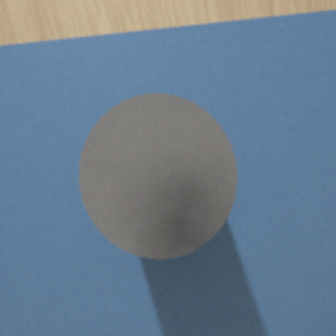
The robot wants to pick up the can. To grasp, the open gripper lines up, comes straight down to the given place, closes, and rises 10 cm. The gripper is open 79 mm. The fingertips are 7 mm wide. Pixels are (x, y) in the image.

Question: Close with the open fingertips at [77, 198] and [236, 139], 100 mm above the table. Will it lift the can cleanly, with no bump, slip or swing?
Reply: Yes.
